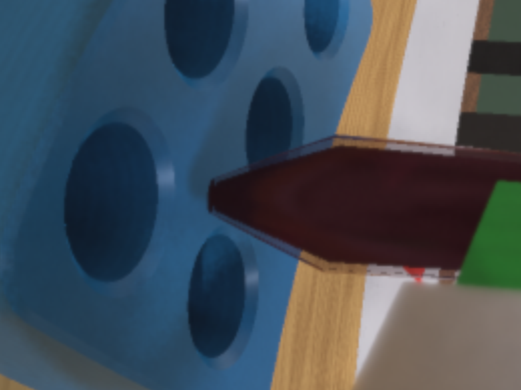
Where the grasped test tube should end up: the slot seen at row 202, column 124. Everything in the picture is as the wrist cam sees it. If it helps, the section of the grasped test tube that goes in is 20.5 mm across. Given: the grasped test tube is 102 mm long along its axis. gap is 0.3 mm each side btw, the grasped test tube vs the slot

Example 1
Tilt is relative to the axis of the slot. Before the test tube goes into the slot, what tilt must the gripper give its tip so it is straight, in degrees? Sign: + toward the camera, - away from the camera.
-20°
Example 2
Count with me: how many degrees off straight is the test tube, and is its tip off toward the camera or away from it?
20 degrees, toward the camera.
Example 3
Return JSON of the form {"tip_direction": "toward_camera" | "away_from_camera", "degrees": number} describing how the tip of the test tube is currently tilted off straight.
{"tip_direction": "toward_camera", "degrees": 20}
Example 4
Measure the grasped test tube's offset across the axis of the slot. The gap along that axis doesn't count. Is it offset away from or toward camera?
Away
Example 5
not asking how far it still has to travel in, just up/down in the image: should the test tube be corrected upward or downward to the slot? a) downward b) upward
a
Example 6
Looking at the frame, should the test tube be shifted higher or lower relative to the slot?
Lower
